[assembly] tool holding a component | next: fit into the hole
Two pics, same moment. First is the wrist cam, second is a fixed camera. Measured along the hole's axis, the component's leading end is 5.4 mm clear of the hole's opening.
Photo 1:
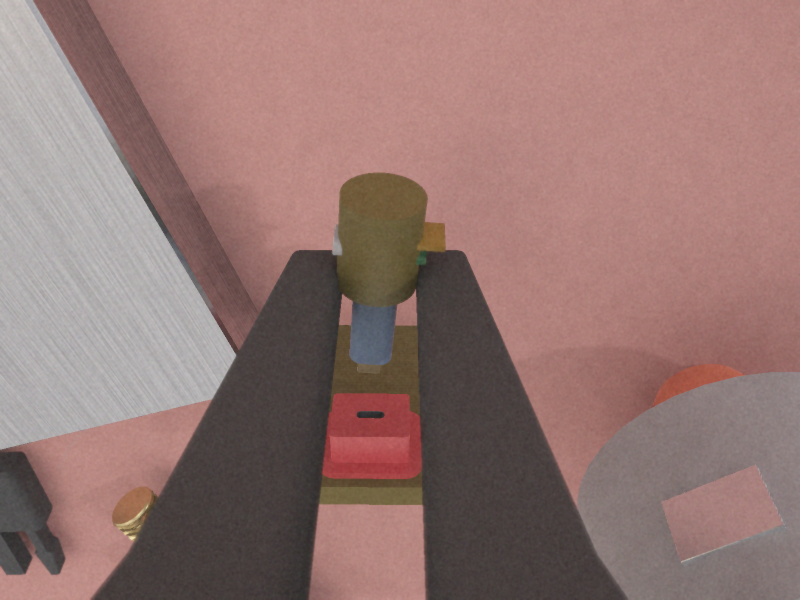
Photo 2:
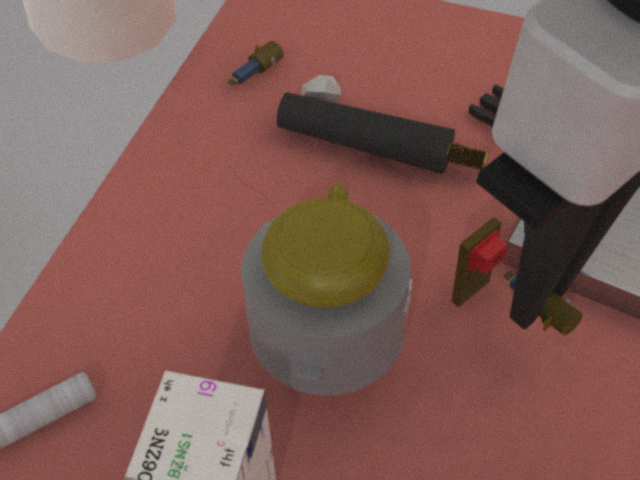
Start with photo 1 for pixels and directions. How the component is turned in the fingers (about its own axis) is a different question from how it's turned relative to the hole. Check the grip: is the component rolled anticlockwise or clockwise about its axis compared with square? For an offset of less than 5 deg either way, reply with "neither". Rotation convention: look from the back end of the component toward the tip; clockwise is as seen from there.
neither
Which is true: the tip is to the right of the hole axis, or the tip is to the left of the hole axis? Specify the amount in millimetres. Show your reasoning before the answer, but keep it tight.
Tip at (369, 371), hole at (370, 414)
Gap along the axis ≈ 5.4 mm
Pushed straight in, it lands at (369, 396)
Its miss has a component of 0.4 px to the left
Scale that way ≈ 6.54 px/mm
Offset = 0.4 / 6.54 = 0.1 mm
So: 0.1 mm left
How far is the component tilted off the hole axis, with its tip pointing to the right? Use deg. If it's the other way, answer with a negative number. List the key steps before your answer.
Tip at (369, 371)
30 mm back along its center line: (382, 212)
If it were straight, that would be at (364, 196)
The difference has a component of 17.2 px to the right
At about 7.95 px/mm, that's 17.2 / 7.95 = 2.2 mm
Its back end leans asin(2.2 / 30) = 4° that way, so its tip points to the left
So: -4
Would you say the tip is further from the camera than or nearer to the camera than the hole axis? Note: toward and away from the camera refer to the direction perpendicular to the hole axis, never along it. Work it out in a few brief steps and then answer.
Photo 1: tip at (369, 371), hole at (370, 414)
Photo 2: tip at (506, 273), hole at (496, 259)
Let g be the gap along the axis, d the offset away from photo 1's camera, and s the offset to the right in photo 1
s ≈ -0.1 mm
In photo 1 it looks 6.5 mm out along the axis: 0.7 g + 0.72 d = 6.5
In photo 2 it looks 6.2 mm out along the axis: 0.94 g + 0.28 d - 0.17 s = 6.2
Solving: g = 5.5 mm, d = 3.7 mm
So: further
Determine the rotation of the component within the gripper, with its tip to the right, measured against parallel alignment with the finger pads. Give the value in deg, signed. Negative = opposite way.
-5
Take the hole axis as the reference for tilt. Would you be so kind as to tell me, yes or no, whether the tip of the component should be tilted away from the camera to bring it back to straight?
No
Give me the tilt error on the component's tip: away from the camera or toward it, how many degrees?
Away from the camera, 7°
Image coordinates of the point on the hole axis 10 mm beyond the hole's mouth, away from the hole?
(369, 365)
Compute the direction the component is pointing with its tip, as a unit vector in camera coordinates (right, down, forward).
[-0.08, 0.72, 0.69]
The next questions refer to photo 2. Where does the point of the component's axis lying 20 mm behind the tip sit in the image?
(545, 303)
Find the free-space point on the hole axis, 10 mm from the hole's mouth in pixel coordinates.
(516, 275)
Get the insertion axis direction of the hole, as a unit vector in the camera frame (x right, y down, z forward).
[-0.68, -0.56, 0.47]
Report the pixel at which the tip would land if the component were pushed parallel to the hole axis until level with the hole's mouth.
(495, 265)
